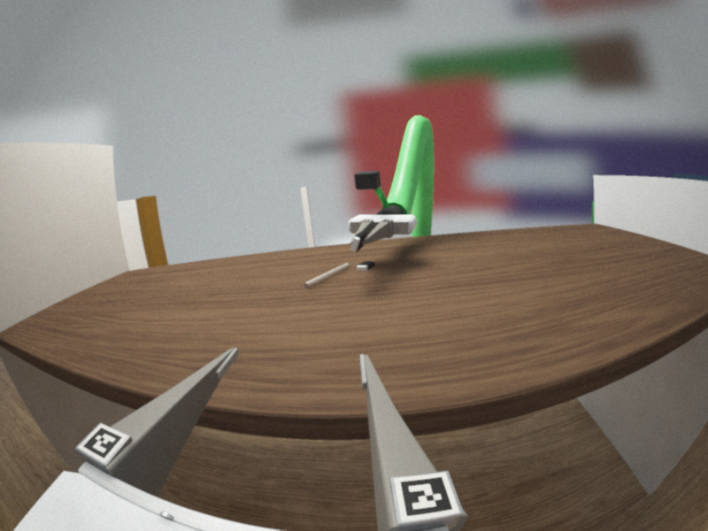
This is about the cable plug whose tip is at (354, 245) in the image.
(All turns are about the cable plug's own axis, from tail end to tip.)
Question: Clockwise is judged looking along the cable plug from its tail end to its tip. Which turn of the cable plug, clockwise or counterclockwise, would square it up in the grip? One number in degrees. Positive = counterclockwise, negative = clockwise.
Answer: -20

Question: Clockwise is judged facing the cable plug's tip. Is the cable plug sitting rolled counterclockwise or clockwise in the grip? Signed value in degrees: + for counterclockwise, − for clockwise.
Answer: -20

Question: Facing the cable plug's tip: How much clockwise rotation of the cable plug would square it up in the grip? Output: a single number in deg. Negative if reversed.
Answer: -20
